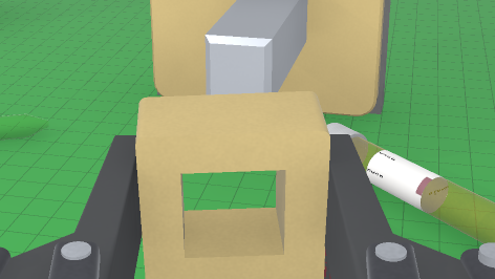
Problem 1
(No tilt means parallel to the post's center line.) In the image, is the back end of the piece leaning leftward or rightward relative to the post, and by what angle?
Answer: Rightward, 18°
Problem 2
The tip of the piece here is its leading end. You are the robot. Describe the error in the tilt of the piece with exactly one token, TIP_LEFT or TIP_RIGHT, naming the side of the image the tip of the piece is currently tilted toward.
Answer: TIP_LEFT
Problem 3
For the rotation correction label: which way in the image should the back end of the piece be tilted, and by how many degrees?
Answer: Left, 18°
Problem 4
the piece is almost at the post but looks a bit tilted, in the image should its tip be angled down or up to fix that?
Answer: its tip should be angled down.
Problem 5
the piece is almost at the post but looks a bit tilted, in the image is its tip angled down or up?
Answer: its tip is angled up.
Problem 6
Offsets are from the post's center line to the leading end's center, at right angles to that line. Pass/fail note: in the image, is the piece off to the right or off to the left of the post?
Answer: Off to the right
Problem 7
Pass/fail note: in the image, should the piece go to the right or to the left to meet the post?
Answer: To the left
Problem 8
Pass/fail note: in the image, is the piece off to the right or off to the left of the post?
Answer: Off to the right
